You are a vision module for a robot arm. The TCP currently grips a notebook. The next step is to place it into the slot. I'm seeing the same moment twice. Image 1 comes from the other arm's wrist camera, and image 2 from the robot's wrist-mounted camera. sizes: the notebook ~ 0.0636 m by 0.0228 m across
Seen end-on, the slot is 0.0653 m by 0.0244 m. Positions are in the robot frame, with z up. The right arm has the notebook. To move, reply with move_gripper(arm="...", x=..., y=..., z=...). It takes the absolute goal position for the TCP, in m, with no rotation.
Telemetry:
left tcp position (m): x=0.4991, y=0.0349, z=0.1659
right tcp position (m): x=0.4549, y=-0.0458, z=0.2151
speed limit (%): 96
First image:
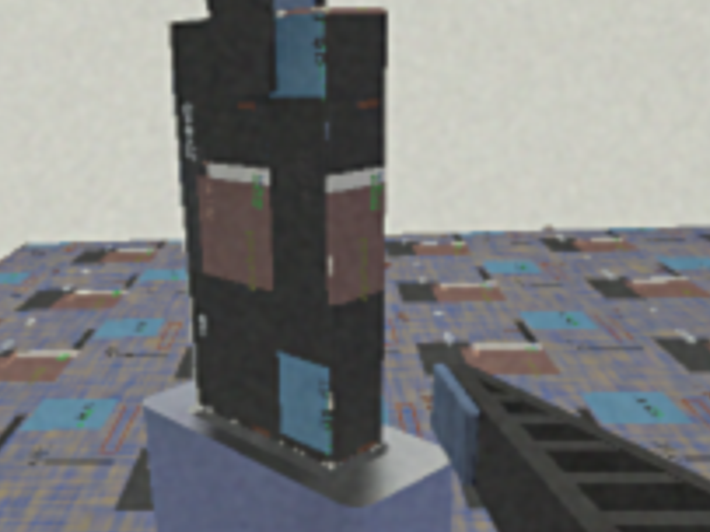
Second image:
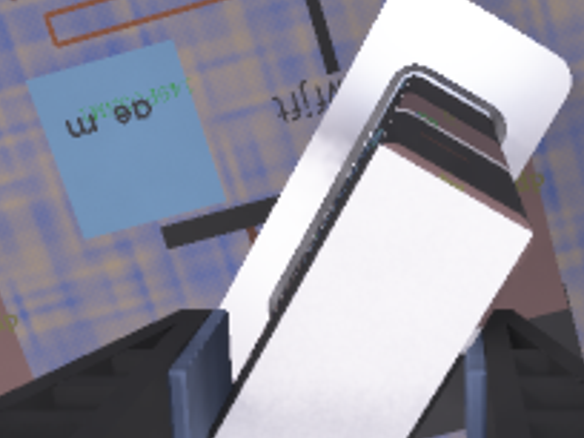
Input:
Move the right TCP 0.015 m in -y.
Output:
move_gripper(arm="right", x=0.4549, y=-0.0608, z=0.2151)
